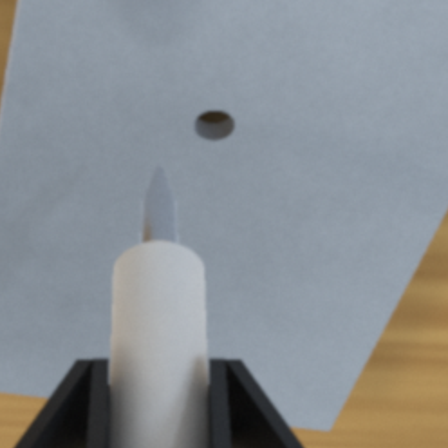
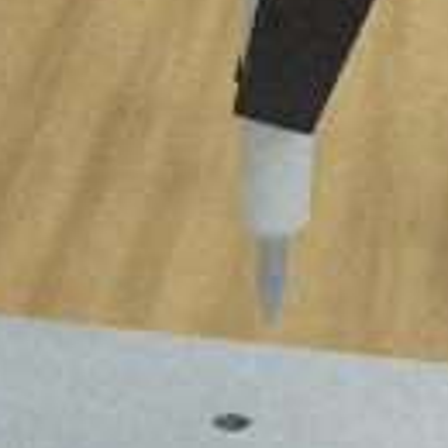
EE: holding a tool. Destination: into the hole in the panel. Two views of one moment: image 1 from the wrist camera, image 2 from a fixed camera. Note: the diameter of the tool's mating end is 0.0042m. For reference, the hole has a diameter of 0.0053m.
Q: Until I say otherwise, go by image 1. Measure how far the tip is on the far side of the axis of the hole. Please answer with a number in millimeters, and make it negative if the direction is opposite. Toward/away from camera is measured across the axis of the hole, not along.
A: -4.9

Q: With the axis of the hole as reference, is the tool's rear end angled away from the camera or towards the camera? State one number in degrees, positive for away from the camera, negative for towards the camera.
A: 0

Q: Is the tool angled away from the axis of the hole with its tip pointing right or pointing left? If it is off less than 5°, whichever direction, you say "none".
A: none
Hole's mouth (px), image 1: (214, 125)
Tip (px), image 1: (158, 165)
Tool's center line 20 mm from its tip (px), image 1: (158, 297)
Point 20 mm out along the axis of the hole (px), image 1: (219, 244)
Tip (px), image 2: (269, 325)
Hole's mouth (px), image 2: (232, 422)
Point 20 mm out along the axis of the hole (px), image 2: (236, 290)
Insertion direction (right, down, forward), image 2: [-0.09, 0.93, 0.37]
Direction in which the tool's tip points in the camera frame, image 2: [-0.09, 0.93, 0.37]
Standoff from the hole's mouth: 11.8 mm
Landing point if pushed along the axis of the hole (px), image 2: (266, 401)
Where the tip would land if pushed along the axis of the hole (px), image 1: (158, 97)
